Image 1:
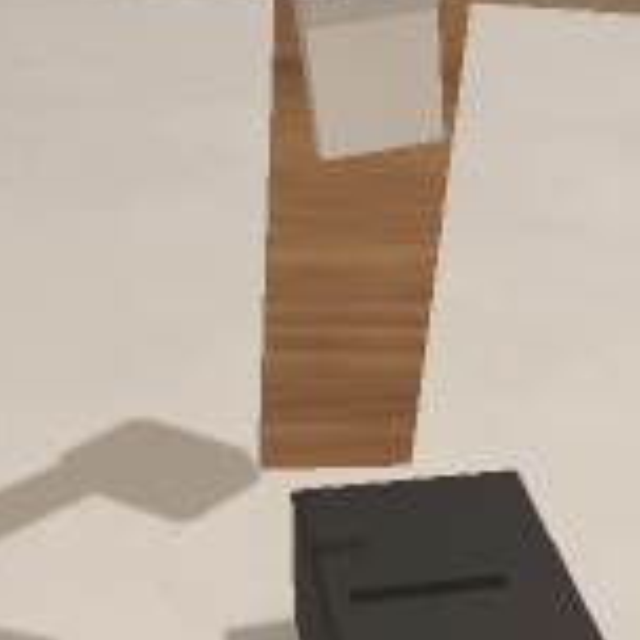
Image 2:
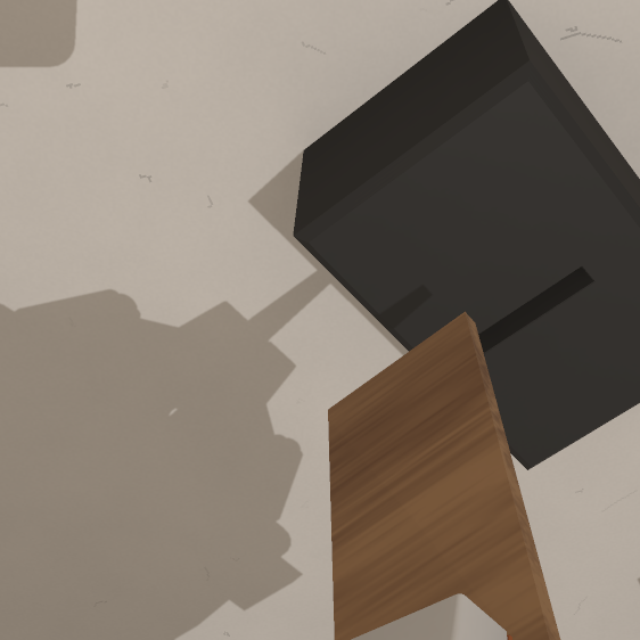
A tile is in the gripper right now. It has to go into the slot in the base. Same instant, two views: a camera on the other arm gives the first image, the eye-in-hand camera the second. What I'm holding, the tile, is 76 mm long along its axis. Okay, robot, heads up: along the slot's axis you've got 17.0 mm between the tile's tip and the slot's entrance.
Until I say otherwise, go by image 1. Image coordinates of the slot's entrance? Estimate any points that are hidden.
(428, 588)

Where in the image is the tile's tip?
(335, 464)

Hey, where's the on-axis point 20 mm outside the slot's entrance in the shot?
(434, 493)

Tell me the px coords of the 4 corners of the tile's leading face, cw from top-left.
(258, 462), (407, 458), (410, 466), (260, 470)

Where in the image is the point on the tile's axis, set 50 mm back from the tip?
(359, 174)

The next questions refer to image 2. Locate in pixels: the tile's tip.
(400, 366)

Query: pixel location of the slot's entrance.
(519, 319)

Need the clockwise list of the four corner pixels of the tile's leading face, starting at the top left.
(327, 408), (464, 310), (475, 322), (338, 418)

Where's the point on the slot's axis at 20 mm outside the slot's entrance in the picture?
(536, 393)

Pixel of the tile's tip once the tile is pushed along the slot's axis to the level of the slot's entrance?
(397, 304)

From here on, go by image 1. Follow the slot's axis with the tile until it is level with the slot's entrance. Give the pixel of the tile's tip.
(335, 543)

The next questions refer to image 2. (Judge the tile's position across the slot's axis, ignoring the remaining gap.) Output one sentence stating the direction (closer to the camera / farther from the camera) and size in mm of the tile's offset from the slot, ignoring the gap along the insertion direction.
The tile is 6.2 mm closer to the camera.

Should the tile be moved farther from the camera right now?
Yes

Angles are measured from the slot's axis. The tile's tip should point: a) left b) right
b

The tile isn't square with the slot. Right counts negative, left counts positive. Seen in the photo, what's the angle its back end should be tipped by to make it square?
3°

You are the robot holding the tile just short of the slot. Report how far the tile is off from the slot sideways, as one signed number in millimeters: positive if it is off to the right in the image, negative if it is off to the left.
-19.6 mm

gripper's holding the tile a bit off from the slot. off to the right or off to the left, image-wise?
to the left

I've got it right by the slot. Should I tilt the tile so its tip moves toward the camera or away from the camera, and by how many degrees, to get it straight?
Tip toward the camera, 2°

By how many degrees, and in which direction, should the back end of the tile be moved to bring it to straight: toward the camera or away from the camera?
2°, away from the camera
